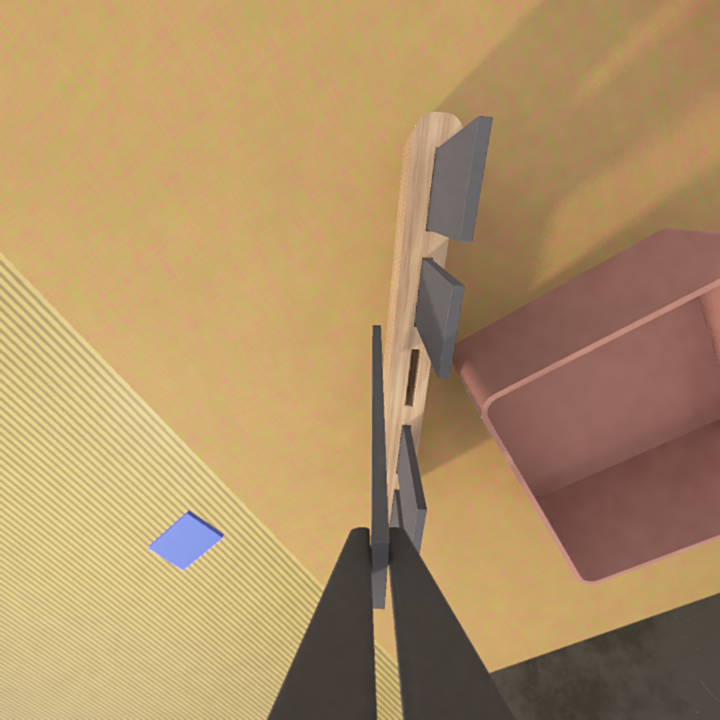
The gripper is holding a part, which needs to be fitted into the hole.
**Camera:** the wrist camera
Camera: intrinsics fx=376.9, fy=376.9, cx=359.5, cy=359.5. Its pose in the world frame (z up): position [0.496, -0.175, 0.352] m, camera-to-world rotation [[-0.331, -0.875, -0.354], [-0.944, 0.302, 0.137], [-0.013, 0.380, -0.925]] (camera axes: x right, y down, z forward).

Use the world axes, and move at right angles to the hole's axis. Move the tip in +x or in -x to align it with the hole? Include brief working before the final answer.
Move right ≈ 14.8 mm, along [-0.13, -0.99, 0.00]
Move away from the camera ≈ 20.7 mm, along [-0.99, 0.13, 0.00]
x: 14.8 × -0.13 + 20.7 × -0.99 = -22.4 mm
So: -x
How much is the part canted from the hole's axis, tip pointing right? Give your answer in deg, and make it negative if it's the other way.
+3
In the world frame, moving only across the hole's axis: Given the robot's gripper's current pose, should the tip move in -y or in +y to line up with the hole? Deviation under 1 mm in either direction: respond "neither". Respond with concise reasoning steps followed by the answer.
Move right ≈ 14.8 mm, along [-0.13, -0.99, 0.00]
Move away from the camera ≈ 20.7 mm, along [-0.99, 0.13, 0.00]
y: 14.8 × -0.99 + 20.7 × 0.13 = -12.0 mm
So: -y
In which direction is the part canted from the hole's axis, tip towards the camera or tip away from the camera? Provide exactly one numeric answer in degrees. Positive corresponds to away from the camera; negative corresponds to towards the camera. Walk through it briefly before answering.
If it were straight, the part would be seen about 22° from end-on
It's seen about 33° from end-on
Its tail end leans 33 - 22 = 11° away from the camera, so its tip points towards the camera
So: -11
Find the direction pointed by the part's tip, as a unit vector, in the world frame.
[0.18, -0.08, -0.98]
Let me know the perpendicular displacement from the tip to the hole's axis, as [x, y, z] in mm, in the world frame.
[-22.5, -11.9, 0.0]
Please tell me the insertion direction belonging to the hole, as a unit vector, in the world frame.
[0.00, 0.00, -1.00]
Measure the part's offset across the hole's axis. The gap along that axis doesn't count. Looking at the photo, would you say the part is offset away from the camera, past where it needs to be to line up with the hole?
No
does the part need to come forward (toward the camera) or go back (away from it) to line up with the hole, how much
back, 20.7 mm
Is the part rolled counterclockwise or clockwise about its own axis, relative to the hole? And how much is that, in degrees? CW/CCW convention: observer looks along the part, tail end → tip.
Counterclockwise, 4 degrees
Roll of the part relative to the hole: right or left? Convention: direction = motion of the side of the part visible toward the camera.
Left
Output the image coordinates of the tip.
(376, 354)
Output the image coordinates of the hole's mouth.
(412, 378)
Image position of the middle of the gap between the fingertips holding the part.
(377, 532)
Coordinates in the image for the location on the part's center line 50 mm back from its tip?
(377, 434)
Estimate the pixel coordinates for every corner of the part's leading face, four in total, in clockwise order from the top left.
(372, 324), (381, 324), (379, 381), (371, 381)
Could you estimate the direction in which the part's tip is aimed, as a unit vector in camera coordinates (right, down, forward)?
[0.03, -0.55, 0.83]
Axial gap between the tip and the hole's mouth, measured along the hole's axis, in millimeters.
11.9 mm
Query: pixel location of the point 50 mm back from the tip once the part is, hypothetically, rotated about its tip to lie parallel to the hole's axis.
(380, 411)
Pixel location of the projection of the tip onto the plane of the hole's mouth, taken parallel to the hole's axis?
(375, 345)
